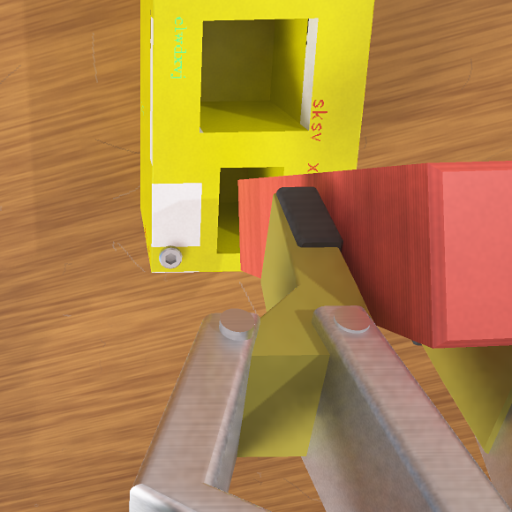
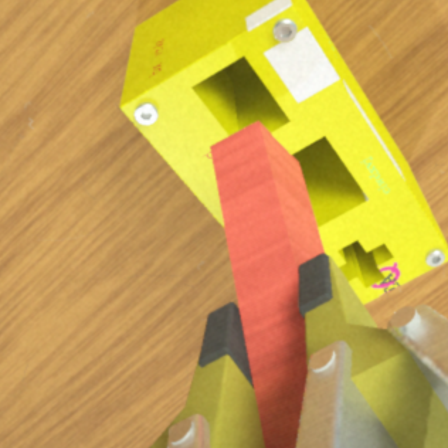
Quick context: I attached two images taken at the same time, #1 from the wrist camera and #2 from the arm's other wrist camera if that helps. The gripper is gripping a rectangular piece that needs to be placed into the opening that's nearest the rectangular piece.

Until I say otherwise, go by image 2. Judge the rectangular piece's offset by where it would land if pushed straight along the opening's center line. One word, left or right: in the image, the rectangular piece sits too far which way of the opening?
right

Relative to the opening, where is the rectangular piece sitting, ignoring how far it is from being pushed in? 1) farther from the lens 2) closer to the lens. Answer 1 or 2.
1

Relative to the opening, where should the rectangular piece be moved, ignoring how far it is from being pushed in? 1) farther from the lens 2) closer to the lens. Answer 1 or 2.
2

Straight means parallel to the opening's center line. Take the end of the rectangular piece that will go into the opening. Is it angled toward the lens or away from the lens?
Toward the lens

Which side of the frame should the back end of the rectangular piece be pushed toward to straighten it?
Left

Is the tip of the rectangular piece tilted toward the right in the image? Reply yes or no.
no

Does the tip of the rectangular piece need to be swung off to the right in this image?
Yes.
